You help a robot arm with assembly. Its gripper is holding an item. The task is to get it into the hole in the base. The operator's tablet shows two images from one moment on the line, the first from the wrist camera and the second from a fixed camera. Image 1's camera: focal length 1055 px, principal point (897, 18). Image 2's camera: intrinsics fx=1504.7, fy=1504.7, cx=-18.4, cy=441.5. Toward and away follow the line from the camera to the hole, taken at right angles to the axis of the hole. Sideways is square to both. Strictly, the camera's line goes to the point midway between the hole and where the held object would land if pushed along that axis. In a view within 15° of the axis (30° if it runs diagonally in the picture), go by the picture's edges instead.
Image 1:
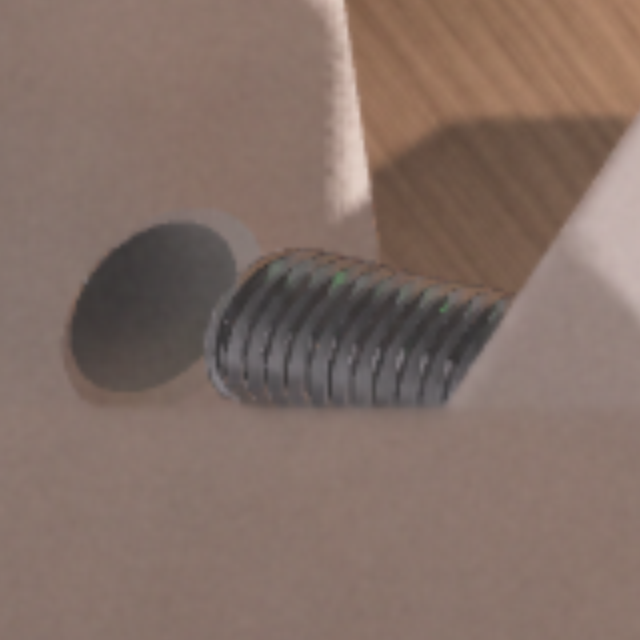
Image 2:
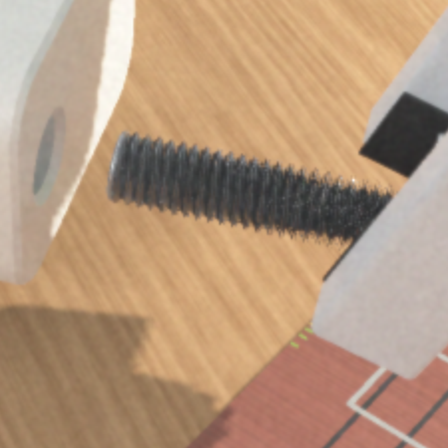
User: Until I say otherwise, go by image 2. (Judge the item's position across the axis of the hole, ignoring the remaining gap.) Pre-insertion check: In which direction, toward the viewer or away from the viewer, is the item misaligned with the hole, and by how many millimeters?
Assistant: Away from the viewer, 1.0 mm

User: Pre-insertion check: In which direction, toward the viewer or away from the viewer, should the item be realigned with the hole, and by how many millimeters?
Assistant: Toward the viewer, 1.0 mm

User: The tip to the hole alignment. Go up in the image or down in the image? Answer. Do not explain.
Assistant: Down
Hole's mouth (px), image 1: (172, 309)
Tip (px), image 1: (272, 323)
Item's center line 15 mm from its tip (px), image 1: (429, 362)
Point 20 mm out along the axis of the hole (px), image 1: (366, 365)
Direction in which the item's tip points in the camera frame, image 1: [-0.94, -0.09, 0.32]
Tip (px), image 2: (116, 165)
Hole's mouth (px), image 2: (49, 156)
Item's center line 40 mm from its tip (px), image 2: (365, 217)
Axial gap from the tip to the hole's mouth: 10.9 mm
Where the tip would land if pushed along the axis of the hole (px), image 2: (52, 151)
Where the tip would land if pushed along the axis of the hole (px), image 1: (170, 294)

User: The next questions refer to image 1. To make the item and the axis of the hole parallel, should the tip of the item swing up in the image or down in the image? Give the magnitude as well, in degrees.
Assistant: Up, 1°
